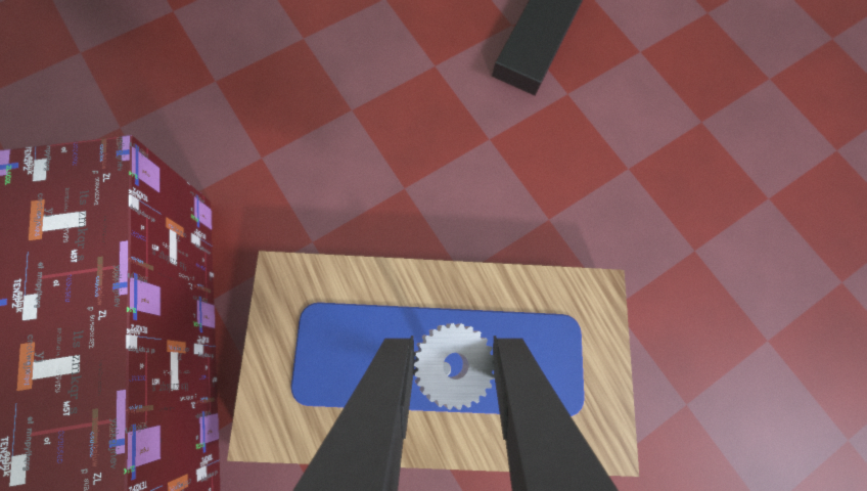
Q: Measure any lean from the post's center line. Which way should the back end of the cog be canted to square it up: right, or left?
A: It should be canted left.
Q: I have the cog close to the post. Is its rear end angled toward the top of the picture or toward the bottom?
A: Bottom
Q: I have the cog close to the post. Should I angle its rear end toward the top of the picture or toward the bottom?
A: Top
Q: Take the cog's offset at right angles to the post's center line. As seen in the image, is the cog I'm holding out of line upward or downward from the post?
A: upward
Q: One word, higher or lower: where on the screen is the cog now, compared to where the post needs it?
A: higher
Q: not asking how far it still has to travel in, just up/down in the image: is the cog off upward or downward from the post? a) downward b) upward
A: b
